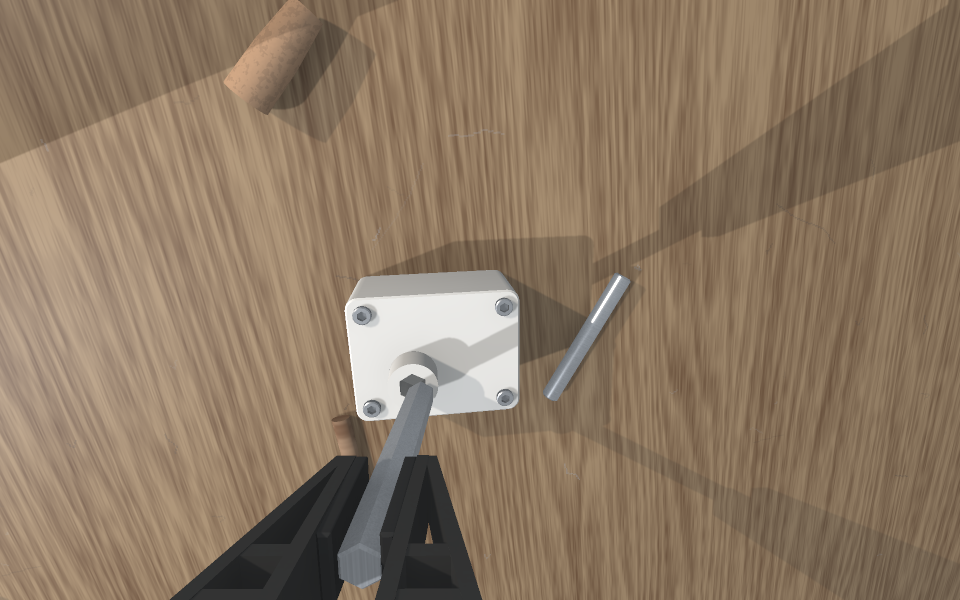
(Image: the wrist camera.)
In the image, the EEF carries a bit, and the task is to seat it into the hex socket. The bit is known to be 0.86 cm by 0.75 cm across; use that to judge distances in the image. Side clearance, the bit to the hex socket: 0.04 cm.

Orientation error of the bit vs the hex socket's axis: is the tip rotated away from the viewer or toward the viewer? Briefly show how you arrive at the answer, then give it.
Tip at (421, 393)
50 mm back along its center line: (389, 484)
If it were straight, that would be at (421, 504)
The difference has a component of 18.9 px toward the viewer
At about 3.94 px/mm, that's 18.9 / 3.94 = 4.8 mm
Its tail end leans asin(4.8 / 50) = 6° that way, so its tip points away from the viewer
So: away

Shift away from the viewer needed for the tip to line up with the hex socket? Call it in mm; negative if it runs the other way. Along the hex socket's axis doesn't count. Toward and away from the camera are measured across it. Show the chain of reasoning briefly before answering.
Tip at (421, 393), hex socket at (412, 387)
Gap along the axis ≈ 1.7 mm
Pushed straight in, it lands at (421, 391)
Its miss has a component of 4.0 px away from the viewer
Scale that way ≈ 2.83 px/mm
Offset = 4.0 / 2.83 = 1.4 mm
So: -1.4

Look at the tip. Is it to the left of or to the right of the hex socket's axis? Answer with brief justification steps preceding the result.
Tip at (421, 393), hex socket at (412, 387)
Gap along the axis ≈ 1.7 mm
Pushed straight in, it lands at (421, 391)
Its miss has a component of 8.6 px to the right
Scale that way ≈ 3.16 px/mm
Offset = 8.6 / 3.16 = 2.7 mm
So: right

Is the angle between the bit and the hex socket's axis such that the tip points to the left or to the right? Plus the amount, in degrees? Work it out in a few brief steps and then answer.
Tip at (421, 393)
50 mm back along its center line: (389, 484)
If it were straight, that would be at (421, 504)
The difference has a component of 31.8 px to the left
At about 4.76 px/mm, that's 31.8 / 4.76 = 6.7 mm
Its tail end leans asin(6.7 / 50) = 8° that way, so its tip points to the right
So: 8° right

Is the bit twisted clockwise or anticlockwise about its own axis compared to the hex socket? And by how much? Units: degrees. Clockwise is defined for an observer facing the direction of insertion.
2° clockwise

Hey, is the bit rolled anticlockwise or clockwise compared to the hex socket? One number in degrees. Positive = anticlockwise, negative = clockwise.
-2
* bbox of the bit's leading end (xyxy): [411, 383, 431, 404]
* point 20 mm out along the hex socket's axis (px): (411, 420)
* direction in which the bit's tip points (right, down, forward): [0.00, -0.19, 0.98]
